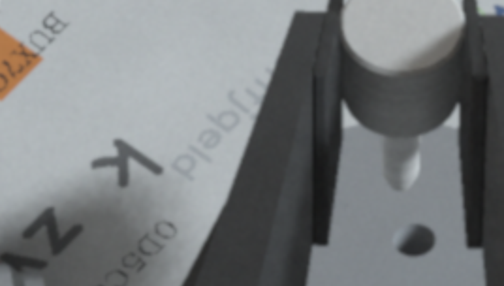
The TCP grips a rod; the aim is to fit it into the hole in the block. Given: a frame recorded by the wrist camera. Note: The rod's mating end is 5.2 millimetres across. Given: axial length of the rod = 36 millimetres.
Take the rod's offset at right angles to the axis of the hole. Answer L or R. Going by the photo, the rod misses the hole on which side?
L

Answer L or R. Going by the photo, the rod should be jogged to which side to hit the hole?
R

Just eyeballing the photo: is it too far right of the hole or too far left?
It's too far left.

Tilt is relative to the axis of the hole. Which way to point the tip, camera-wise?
Toward the camera.

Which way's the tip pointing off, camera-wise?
Away from the camera.

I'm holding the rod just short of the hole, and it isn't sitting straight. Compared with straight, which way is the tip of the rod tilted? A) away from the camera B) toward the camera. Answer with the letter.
A

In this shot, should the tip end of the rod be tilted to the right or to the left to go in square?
It should be tilted to the right.
